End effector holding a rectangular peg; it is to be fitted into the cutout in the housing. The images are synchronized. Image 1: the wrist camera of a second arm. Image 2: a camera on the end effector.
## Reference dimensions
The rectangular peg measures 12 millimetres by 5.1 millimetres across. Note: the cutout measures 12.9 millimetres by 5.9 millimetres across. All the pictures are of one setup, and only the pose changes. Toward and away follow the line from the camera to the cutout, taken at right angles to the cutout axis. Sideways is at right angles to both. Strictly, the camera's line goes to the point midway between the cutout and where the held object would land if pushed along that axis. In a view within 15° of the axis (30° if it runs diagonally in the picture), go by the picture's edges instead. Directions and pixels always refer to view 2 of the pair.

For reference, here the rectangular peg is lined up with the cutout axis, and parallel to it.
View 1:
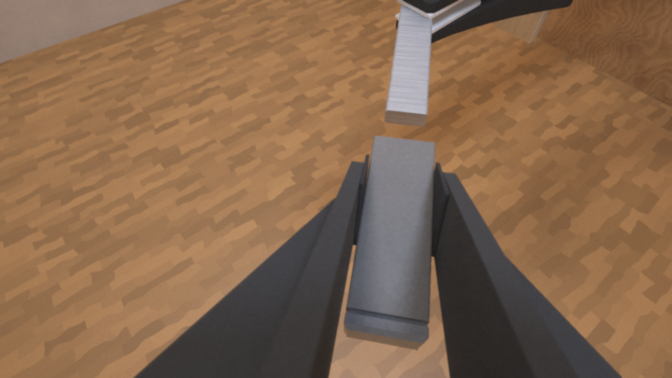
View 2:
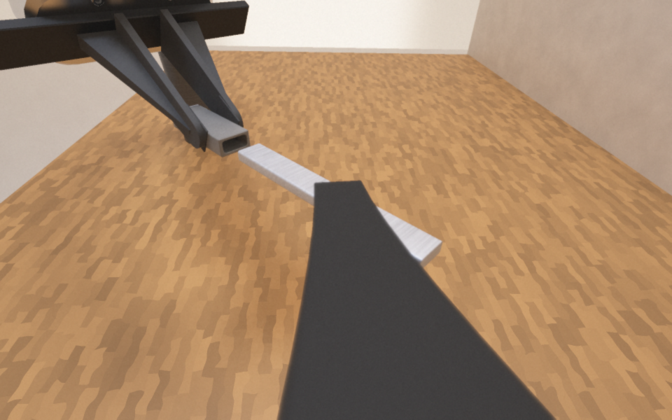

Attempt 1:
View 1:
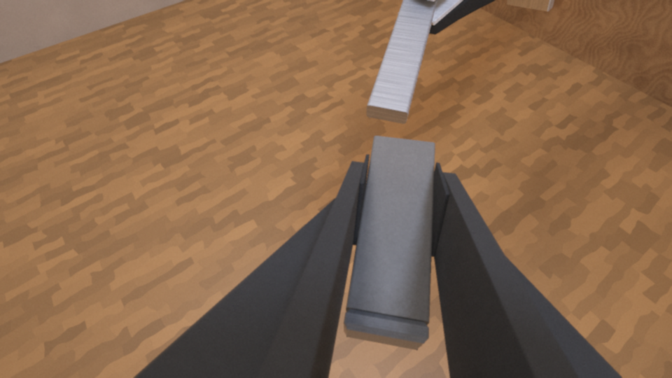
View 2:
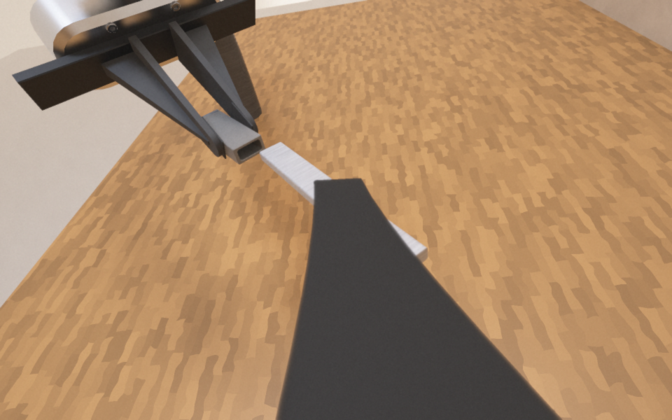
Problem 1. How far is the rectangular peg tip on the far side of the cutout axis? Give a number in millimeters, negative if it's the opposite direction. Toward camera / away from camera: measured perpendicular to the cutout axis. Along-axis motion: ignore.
2
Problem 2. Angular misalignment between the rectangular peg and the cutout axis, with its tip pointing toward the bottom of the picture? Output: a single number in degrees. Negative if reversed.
-4
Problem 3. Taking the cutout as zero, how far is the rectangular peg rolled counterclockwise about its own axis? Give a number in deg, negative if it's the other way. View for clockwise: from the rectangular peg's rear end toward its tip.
0
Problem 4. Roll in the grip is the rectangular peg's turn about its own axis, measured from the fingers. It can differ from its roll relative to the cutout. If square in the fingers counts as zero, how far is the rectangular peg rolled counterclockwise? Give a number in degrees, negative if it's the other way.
12
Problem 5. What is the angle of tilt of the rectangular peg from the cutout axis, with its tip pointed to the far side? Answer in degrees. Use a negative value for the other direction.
6
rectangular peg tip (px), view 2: (271, 151)

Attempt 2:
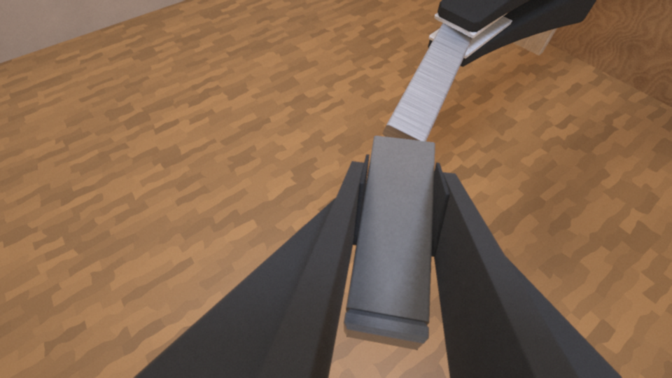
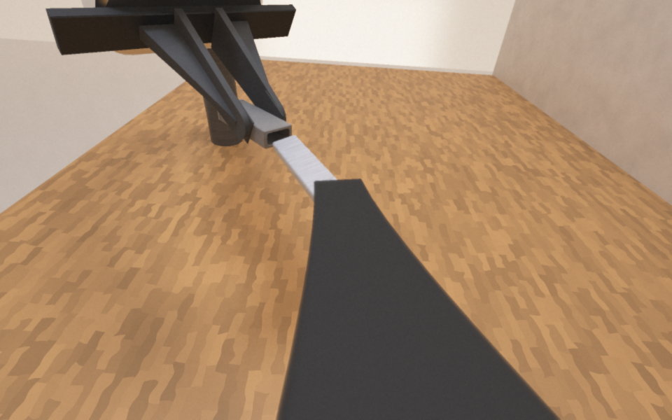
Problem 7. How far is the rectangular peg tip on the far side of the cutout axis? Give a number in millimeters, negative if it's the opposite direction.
1
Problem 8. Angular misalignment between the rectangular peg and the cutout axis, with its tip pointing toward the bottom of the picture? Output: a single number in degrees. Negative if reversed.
-10
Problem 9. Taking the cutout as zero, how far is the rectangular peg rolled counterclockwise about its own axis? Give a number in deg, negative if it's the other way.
12
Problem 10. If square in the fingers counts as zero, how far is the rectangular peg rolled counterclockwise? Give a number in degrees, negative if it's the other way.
10
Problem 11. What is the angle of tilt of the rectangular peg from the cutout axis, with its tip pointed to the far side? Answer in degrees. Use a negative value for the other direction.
12
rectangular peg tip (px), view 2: (285, 143)

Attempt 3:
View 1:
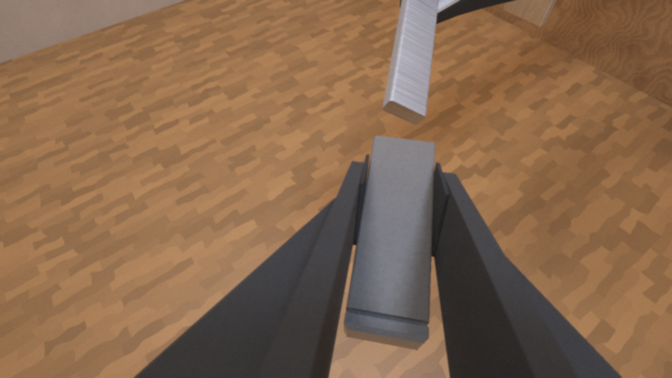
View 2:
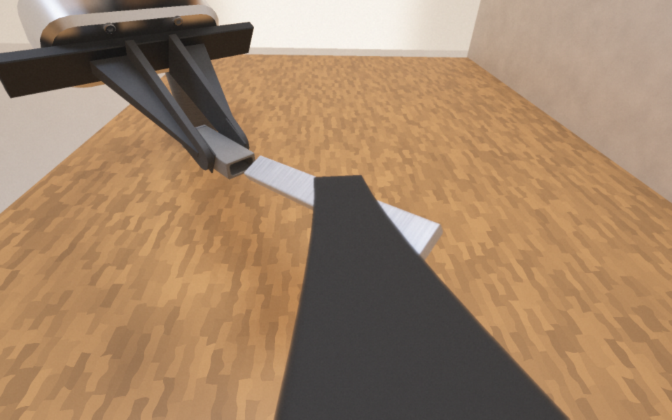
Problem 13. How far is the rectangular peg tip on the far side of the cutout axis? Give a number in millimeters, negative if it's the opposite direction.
-2
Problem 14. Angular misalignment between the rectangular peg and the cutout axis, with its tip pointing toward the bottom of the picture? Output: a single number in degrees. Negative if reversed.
5
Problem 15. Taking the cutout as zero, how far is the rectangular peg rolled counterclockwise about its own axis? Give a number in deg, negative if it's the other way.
27
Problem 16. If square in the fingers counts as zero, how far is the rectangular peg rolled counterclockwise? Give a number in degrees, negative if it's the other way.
27
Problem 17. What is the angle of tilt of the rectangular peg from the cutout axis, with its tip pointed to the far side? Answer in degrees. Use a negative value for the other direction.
7
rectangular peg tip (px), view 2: (255, 167)

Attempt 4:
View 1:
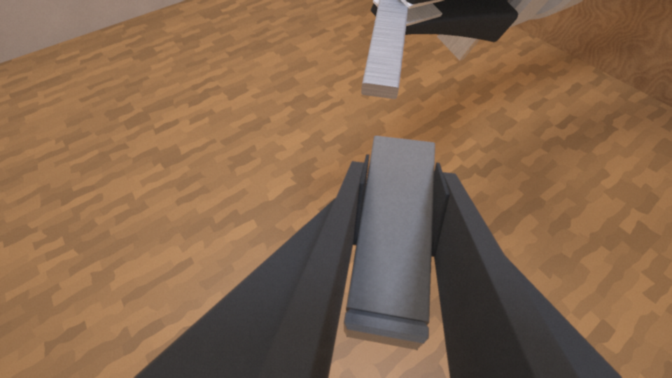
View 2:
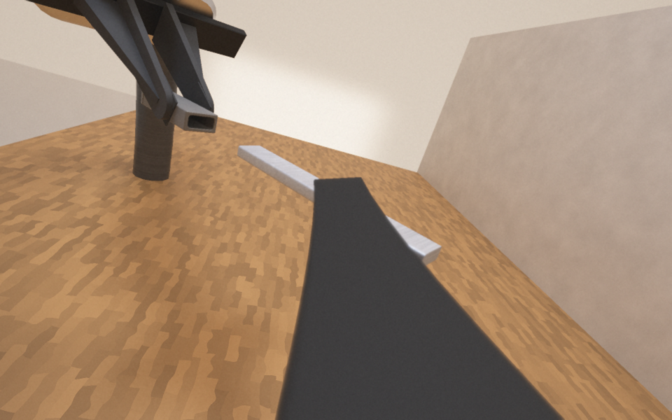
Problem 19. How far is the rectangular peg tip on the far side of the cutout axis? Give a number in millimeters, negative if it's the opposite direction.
10
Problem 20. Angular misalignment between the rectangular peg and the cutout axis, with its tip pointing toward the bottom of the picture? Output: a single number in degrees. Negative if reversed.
0
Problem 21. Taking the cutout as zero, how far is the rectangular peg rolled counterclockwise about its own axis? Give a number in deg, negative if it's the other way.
3
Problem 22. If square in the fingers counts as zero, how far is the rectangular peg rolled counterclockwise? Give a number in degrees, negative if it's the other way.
-19
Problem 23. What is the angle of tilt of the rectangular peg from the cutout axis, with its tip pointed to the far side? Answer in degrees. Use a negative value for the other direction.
0
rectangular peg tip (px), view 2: (249, 151)
